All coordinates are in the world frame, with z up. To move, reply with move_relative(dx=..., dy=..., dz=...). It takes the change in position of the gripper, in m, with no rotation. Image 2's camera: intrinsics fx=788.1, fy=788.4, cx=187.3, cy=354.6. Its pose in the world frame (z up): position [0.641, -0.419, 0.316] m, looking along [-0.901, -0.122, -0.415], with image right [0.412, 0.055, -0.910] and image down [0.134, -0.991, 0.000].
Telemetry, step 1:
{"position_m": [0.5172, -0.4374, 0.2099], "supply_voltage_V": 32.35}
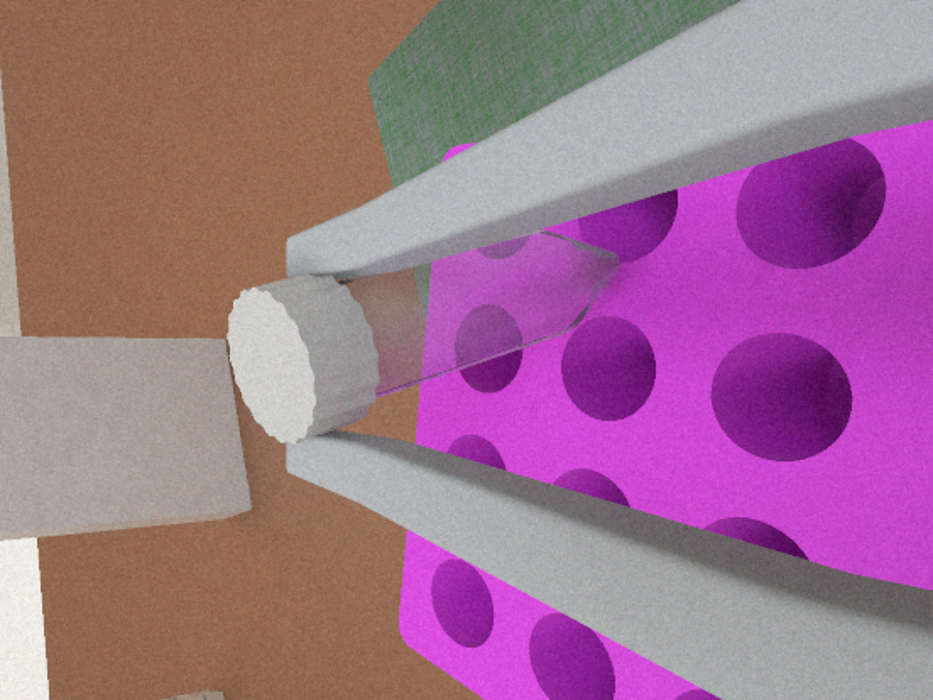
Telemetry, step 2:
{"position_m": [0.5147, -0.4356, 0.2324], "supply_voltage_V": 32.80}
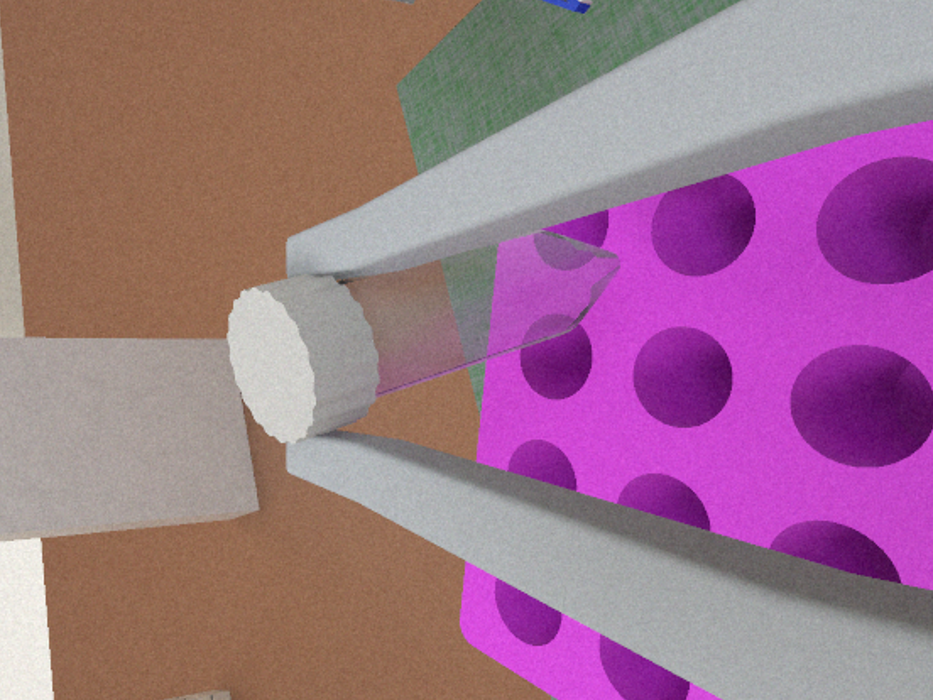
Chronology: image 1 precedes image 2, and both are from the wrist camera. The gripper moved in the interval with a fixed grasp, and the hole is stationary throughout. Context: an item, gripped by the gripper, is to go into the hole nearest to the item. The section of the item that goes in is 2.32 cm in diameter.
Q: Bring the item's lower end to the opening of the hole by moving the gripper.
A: move_relative(dx=0.0042, dy=0.0103, dz=-0.0234)
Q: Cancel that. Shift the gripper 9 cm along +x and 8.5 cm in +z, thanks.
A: move_relative(dx=0.0900, dy=0.0000, dz=0.0850)
